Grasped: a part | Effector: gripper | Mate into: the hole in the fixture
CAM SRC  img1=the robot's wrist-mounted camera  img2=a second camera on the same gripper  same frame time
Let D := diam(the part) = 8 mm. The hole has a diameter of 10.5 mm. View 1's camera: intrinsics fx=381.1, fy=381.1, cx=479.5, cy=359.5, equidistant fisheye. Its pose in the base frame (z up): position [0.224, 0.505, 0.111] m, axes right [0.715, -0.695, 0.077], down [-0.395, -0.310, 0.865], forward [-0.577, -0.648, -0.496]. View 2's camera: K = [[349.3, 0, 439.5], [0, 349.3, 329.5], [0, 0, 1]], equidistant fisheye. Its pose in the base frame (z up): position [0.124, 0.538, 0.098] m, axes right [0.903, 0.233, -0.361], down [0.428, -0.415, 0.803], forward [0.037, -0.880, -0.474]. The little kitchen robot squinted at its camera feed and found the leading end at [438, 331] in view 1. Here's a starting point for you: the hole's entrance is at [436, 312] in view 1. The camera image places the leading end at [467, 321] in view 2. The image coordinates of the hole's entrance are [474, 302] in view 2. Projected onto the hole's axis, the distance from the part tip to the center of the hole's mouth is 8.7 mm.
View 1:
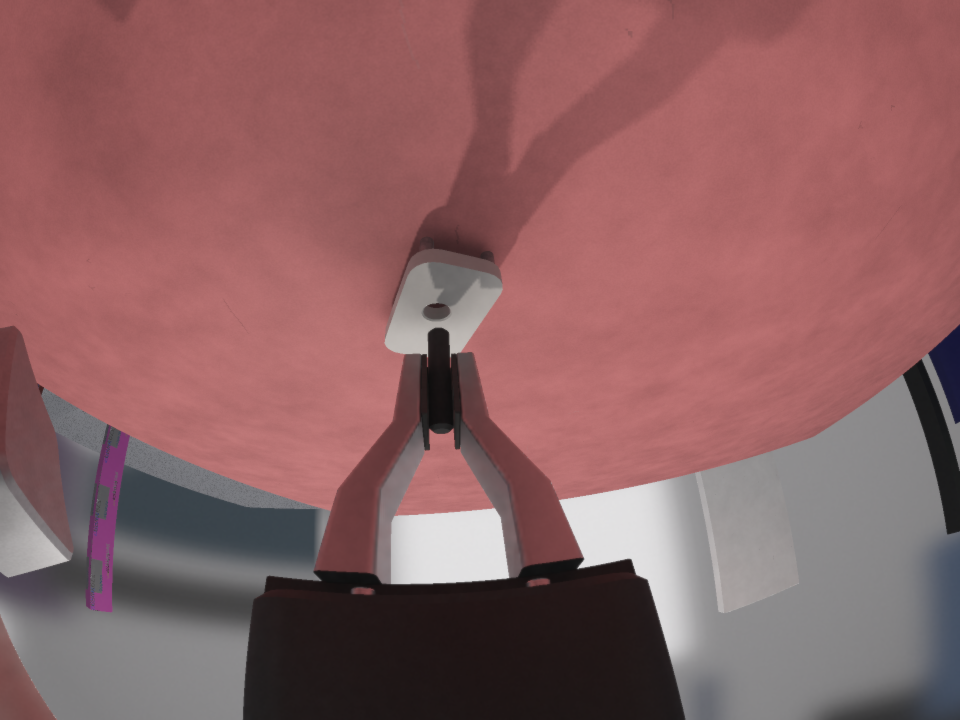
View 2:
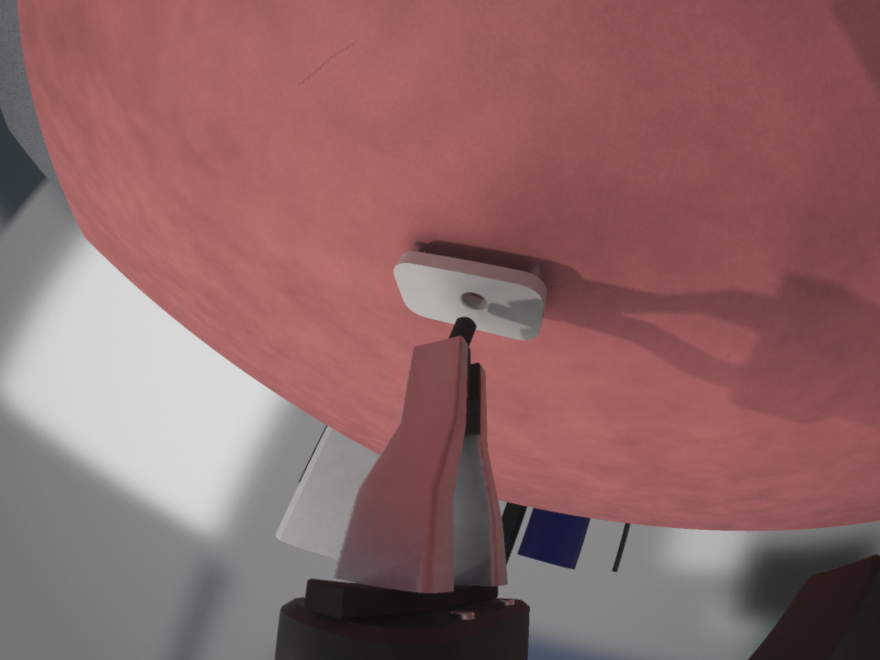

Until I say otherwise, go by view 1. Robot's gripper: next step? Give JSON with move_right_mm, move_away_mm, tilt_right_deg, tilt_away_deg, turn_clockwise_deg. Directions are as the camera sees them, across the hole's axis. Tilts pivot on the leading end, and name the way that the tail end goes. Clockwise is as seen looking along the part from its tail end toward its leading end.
{"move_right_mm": -0.4, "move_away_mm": 0.0, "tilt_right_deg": 0, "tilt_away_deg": 0, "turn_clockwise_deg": 0}
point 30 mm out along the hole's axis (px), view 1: [438, 383]
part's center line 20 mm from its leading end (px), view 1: [439, 379]
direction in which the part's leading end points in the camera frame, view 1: [-0.08, -0.86, 0.50]
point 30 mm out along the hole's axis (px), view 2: [446, 369]
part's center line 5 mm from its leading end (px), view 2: [462, 332]
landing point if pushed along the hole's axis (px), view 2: [474, 303]
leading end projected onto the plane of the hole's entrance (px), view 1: [438, 312]

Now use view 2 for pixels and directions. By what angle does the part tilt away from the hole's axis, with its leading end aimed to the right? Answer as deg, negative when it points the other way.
0
